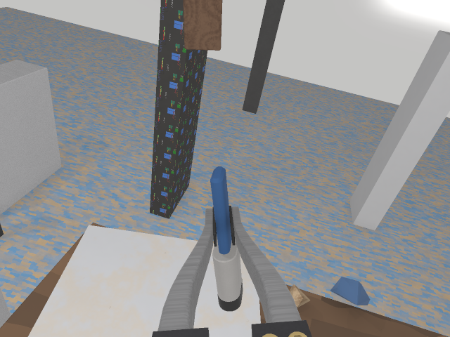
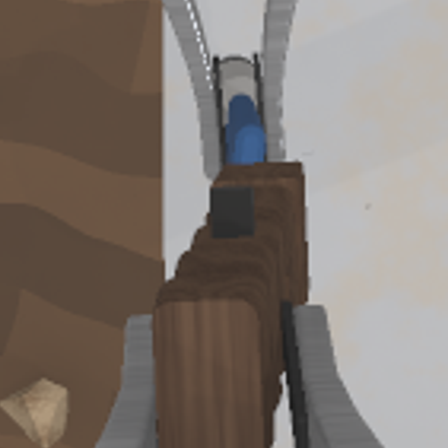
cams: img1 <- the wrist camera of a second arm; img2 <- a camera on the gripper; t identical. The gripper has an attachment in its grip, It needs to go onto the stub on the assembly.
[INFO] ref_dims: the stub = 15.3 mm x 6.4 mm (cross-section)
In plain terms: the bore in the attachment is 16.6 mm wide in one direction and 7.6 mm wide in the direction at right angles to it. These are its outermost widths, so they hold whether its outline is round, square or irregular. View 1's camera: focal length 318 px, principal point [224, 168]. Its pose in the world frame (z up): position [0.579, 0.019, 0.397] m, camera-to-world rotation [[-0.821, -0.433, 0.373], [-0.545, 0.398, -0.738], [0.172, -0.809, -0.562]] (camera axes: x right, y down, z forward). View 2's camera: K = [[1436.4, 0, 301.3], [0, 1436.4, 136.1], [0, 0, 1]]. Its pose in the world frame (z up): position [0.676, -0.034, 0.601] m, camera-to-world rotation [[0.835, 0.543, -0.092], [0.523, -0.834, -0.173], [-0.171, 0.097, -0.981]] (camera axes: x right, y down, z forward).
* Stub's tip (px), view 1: [217, 172]
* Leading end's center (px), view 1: [203, 43]
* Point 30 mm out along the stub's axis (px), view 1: [211, 116]
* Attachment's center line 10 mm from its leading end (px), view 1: [203, 16]
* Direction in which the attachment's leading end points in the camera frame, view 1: [-0.04, 0.83, 0.56]
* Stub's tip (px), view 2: [248, 162]
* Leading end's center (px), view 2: [266, 228]
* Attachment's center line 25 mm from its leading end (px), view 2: [255, 257]
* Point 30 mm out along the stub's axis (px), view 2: [256, 191]
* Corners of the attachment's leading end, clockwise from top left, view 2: [222, 163], [303, 160], [309, 292], [229, 295]
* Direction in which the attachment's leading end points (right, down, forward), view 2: [0.04, -0.11, 0.99]
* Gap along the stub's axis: 0.0618 m
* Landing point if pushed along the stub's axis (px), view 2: [249, 160]
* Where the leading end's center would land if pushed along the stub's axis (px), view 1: [217, 172]
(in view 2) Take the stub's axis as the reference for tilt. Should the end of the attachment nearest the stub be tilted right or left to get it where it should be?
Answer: left
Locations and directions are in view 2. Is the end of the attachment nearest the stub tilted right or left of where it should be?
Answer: right
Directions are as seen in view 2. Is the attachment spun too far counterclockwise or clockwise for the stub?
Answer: Counterclockwise
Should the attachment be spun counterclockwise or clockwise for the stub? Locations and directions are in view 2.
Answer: Clockwise
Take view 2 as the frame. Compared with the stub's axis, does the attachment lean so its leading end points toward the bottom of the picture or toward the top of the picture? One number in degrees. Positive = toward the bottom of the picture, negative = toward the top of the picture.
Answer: 3
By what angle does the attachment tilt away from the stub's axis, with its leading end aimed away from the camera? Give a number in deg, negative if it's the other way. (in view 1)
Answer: 4
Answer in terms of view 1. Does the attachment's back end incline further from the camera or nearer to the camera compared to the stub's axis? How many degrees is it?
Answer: 4° nearer
